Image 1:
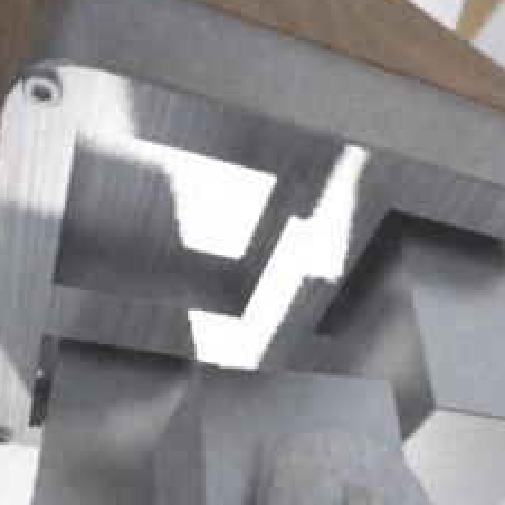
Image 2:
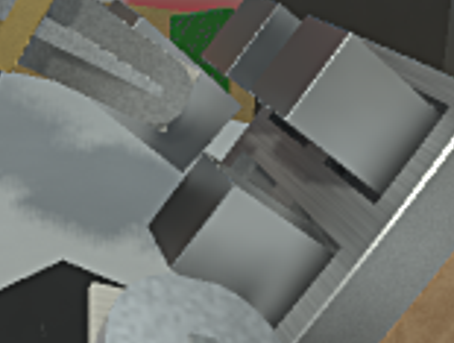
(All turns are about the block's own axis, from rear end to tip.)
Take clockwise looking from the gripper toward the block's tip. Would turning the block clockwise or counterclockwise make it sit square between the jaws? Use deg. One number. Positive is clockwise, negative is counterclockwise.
1
